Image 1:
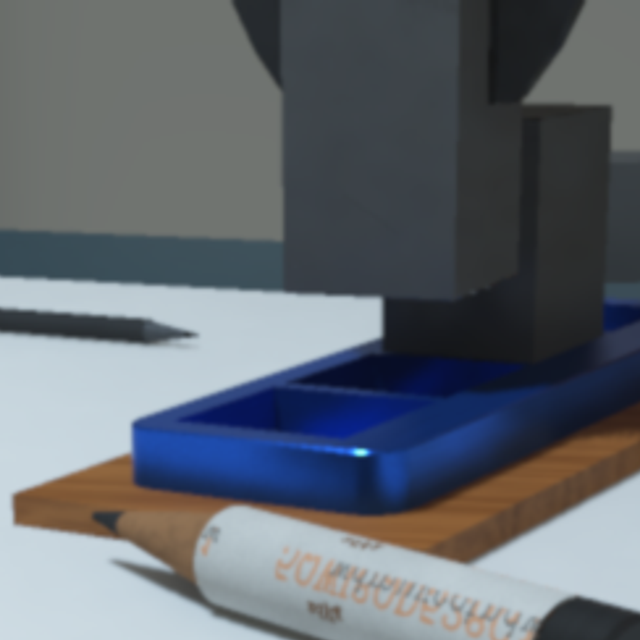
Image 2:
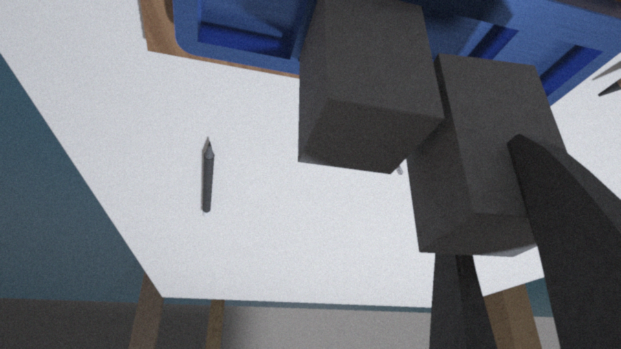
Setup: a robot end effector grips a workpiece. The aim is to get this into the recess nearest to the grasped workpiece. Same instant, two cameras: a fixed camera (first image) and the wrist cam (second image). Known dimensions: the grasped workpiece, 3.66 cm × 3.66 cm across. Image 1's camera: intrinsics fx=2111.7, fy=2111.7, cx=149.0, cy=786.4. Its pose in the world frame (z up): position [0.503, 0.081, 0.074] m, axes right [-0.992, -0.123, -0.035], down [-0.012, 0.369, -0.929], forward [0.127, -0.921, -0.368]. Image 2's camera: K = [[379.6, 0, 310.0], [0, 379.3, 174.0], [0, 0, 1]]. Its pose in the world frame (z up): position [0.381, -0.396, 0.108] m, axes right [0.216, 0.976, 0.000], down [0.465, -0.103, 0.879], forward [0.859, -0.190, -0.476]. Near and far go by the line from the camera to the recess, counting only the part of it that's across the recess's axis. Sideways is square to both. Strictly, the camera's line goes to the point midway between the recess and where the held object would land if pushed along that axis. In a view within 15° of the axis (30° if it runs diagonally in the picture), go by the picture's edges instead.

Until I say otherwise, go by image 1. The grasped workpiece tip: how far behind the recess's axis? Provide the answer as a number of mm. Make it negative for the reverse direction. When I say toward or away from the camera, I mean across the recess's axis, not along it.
-1.7
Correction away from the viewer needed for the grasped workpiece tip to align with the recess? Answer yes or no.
yes
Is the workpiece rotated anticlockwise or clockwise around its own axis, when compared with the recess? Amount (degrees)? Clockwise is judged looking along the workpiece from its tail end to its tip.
5.8 degrees anticlockwise
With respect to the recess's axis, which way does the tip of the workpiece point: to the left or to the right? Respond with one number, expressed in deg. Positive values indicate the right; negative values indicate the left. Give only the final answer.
0.0
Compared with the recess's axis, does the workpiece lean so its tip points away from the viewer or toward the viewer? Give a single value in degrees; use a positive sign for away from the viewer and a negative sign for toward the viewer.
0.0
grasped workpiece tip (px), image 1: (402, 284)
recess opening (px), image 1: (406, 374)
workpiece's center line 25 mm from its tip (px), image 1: (403, 158)
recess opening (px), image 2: (448, 56)
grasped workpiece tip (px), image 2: (461, 92)
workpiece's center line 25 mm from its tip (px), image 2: (474, 146)
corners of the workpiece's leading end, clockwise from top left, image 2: (438, 52), (534, 64), (478, 124), (399, 116)
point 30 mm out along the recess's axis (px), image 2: (462, 114)
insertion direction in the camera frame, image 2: [0.00, -0.88, 0.48]
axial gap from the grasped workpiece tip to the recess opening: 18.8 mm
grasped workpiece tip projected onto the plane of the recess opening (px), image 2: (452, 57)
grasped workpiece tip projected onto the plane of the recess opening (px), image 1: (401, 376)
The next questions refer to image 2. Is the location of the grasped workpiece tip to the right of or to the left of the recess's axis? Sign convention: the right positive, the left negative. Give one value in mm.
1.4
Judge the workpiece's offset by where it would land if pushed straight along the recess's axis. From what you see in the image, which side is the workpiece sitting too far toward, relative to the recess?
The right
